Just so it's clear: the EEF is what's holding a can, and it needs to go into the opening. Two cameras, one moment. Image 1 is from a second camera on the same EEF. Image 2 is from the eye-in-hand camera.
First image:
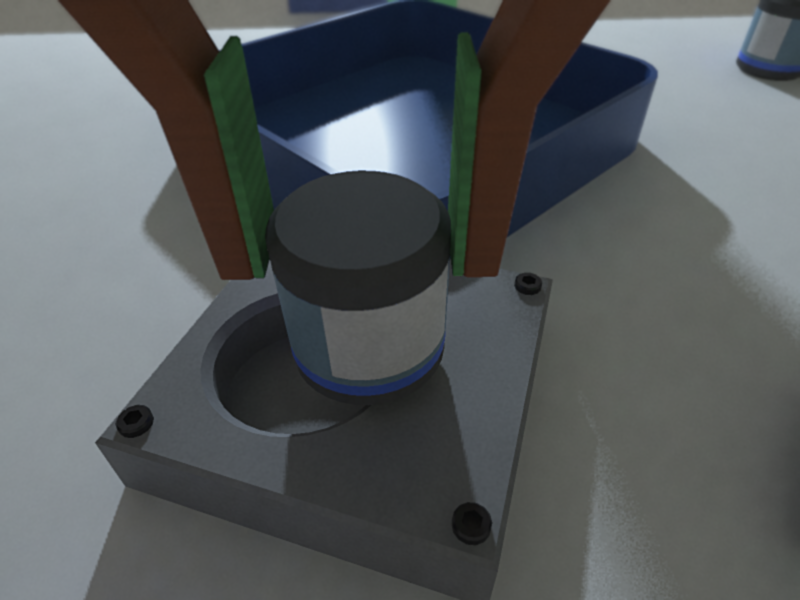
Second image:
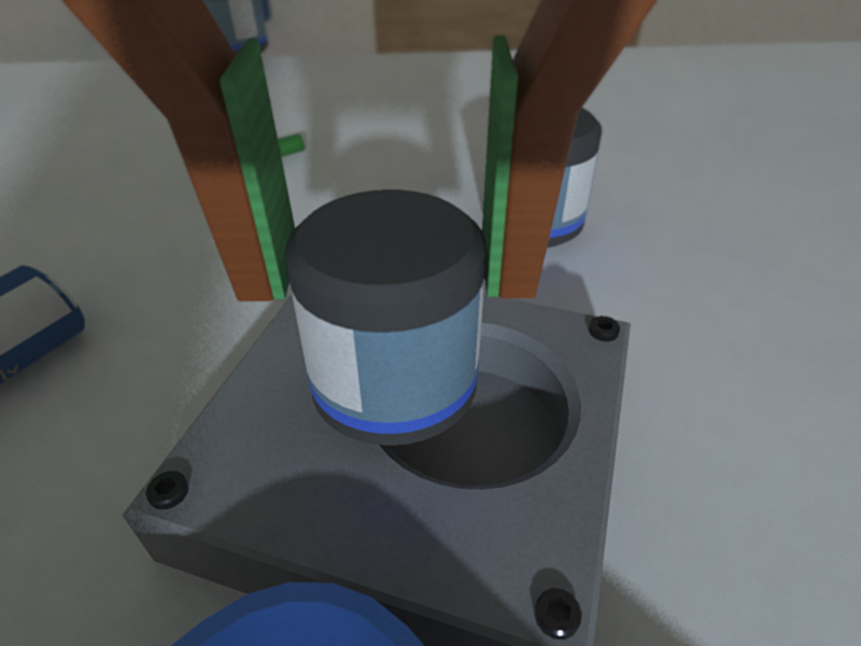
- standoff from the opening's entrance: 2 mm
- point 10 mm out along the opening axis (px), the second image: (473, 358)
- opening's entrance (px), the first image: (300, 353)
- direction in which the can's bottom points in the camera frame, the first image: [0.02, 0.71, 0.71]
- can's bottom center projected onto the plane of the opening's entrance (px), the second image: (395, 393)
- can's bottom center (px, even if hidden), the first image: (369, 348)
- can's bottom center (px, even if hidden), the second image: (394, 386)
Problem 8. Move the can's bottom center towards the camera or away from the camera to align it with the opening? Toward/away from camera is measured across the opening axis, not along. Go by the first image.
away
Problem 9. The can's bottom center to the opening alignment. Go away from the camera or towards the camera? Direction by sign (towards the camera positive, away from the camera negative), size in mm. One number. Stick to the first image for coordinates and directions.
-3
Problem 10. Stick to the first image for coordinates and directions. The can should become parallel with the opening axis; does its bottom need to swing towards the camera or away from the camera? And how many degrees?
towards, 2°
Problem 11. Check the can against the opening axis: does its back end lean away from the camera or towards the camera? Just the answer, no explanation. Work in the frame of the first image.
towards
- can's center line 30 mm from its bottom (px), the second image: (386, 255)
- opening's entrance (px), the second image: (471, 394)
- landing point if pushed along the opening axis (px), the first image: (370, 354)
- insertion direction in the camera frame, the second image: [0.01, 0.74, 0.68]
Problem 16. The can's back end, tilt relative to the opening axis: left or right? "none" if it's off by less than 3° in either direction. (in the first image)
none
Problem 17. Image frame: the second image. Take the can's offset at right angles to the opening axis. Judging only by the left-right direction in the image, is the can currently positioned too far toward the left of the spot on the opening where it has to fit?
Yes
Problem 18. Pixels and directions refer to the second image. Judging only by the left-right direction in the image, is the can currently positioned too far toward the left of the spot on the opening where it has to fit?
Yes
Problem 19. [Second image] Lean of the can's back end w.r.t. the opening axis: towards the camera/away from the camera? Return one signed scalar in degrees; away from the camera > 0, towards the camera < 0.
2
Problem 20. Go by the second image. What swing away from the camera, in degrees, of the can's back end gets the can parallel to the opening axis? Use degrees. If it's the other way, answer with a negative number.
-2
